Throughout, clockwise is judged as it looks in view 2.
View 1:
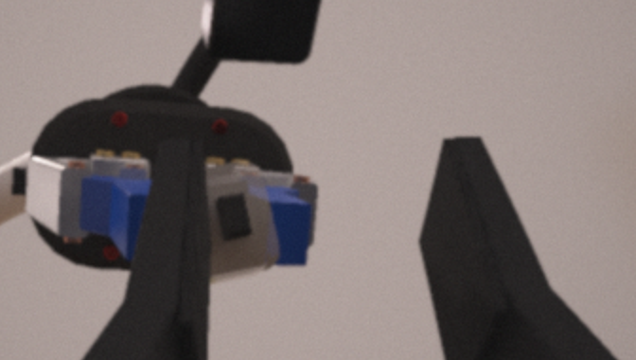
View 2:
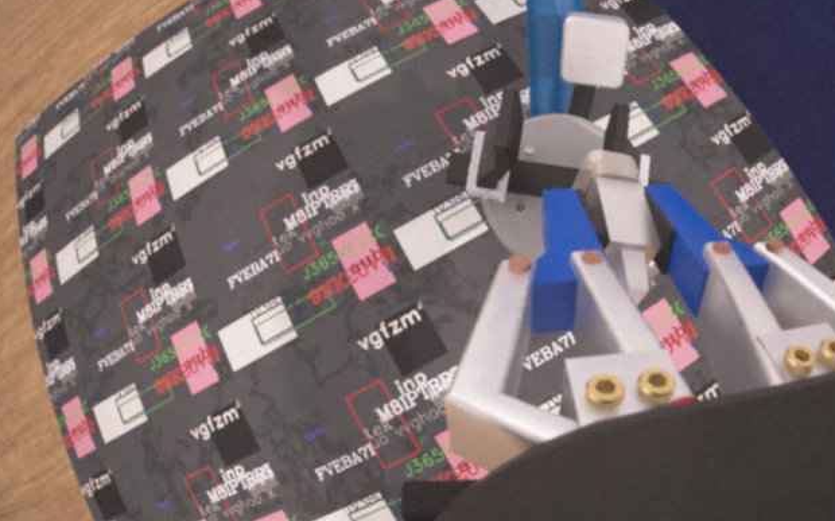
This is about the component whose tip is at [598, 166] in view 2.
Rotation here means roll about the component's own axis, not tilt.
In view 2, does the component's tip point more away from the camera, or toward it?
away
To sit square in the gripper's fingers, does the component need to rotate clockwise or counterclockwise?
counterclockwise
